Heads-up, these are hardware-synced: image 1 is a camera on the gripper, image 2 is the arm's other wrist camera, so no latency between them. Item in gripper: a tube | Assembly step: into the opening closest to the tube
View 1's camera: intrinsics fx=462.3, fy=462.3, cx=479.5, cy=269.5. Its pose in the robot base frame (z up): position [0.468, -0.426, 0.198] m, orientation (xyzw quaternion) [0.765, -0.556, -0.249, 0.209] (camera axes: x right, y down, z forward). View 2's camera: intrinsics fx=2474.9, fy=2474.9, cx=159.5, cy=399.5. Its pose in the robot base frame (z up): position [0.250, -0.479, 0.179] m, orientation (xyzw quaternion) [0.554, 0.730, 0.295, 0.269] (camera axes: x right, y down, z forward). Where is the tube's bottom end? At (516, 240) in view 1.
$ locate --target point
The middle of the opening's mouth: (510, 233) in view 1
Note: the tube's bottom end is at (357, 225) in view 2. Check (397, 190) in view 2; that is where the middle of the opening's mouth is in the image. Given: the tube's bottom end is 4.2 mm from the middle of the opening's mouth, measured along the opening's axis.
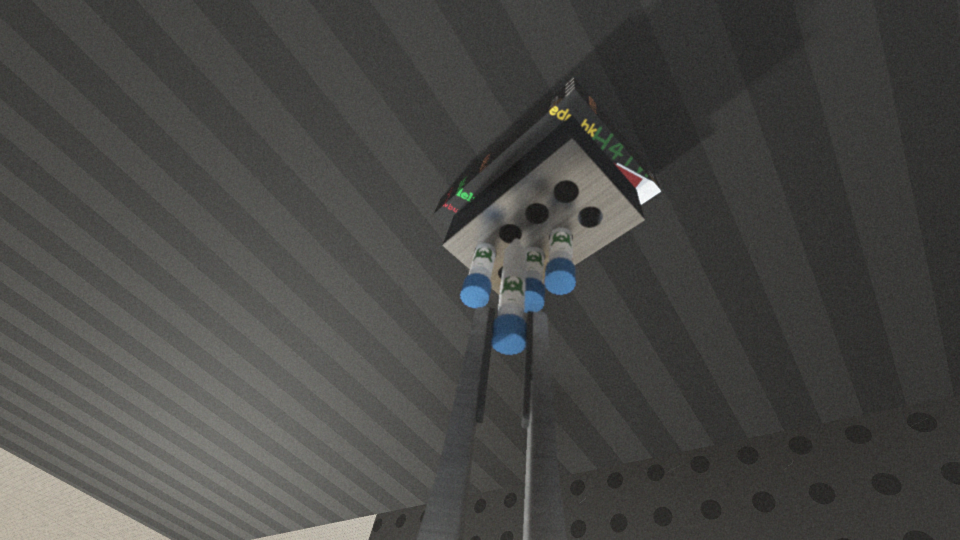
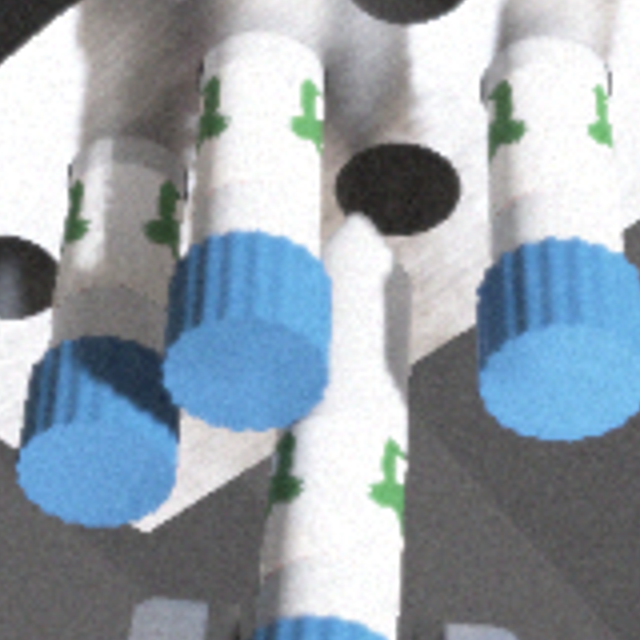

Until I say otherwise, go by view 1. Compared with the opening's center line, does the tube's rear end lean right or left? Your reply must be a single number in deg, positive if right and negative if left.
3
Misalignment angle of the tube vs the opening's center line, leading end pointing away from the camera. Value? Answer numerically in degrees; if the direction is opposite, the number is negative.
-5
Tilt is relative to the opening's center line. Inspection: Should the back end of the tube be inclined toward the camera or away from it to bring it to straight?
The back end should be inclined 5° toward the camera.
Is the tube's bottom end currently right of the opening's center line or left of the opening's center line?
right
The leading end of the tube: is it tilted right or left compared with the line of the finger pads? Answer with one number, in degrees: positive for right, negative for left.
0
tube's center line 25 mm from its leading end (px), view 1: (513, 284)
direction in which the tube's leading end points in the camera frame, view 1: [0.11, -0.67, 0.74]
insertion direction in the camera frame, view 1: [0.15, -0.60, 0.79]
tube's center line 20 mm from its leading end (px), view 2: (343, 407)
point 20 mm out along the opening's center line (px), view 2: (397, 385)
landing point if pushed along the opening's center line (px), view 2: (358, 186)
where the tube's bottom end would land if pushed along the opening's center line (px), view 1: (517, 235)
